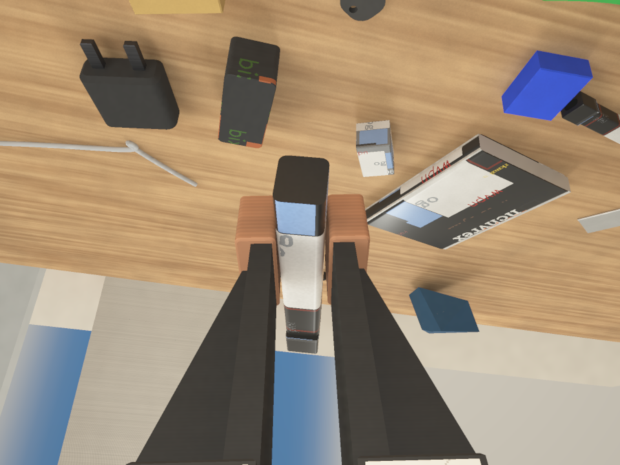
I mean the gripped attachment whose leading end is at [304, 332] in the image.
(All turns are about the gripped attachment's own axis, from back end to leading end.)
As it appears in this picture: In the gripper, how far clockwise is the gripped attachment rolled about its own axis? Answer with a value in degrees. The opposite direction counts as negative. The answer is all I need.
+7.2

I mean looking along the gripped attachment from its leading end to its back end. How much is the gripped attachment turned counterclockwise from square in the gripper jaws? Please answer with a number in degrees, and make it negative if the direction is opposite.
+7.2

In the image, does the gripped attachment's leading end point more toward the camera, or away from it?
Away
